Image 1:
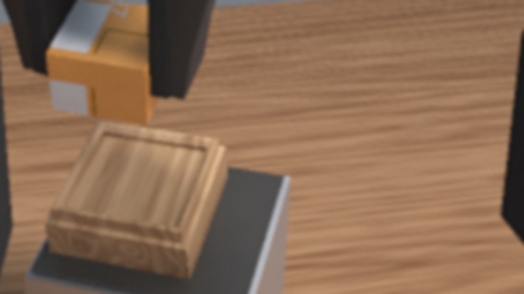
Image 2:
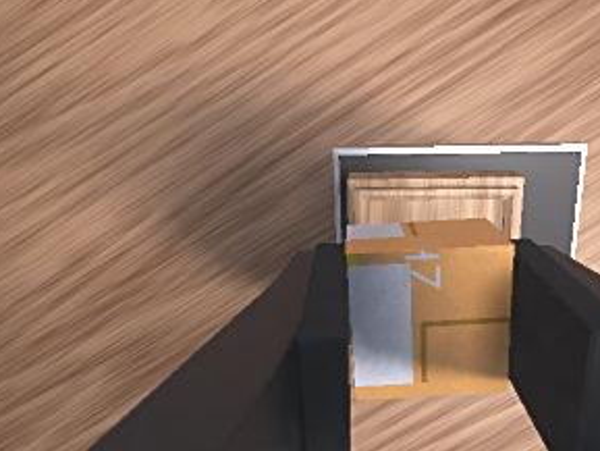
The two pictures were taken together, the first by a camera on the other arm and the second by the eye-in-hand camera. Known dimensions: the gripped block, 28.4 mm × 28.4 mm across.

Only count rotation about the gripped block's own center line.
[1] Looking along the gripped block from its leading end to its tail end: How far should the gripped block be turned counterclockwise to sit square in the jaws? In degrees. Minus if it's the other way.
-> 1.9

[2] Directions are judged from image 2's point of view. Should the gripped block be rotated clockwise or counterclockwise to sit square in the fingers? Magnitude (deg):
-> Clockwise, 1.9°

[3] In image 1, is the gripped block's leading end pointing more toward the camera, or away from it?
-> Away

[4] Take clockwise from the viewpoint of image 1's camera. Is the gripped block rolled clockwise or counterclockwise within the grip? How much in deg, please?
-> Counterclockwise, 1.9°
